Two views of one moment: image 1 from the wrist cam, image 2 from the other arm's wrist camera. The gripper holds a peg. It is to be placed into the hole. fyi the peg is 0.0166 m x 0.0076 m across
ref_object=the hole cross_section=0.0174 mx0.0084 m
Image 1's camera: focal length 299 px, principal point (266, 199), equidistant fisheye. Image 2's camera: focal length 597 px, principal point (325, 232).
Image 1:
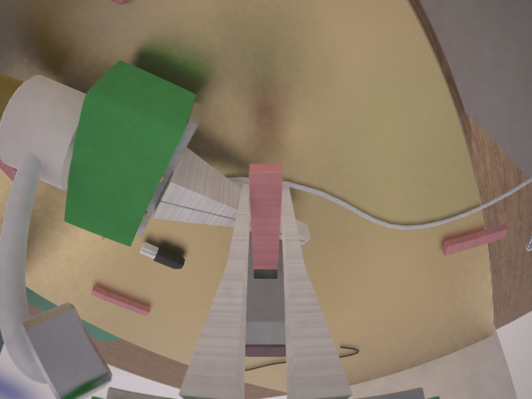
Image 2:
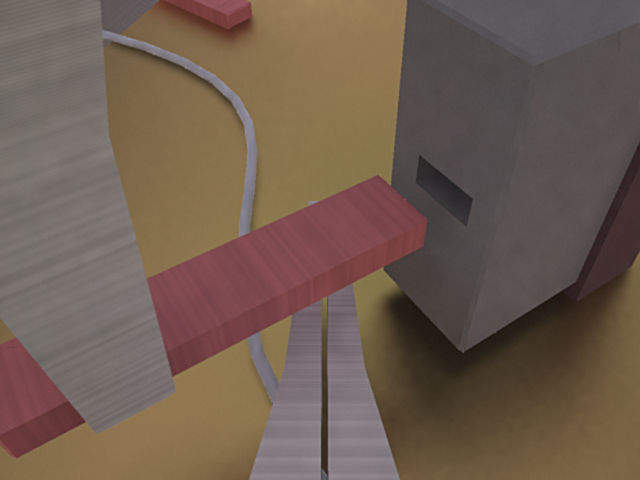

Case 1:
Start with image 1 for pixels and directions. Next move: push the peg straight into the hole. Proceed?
Yes. It's lined up and straight, so slide it straight in.
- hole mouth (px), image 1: (265, 273)
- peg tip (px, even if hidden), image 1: (265, 265)
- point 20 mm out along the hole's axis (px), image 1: (265, 257)
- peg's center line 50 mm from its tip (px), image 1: (265, 214)
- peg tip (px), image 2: (402, 208)
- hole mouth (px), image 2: (442, 190)
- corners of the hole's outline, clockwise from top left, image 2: (419, 154), (473, 198), (466, 227), (415, 182)
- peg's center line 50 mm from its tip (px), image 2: (184, 314)
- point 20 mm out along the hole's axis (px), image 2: (368, 226)
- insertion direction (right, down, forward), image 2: [0.84, -0.40, 0.37]
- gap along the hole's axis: 11 mm
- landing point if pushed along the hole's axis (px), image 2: (442, 189)
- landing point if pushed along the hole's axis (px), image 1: (265, 274)
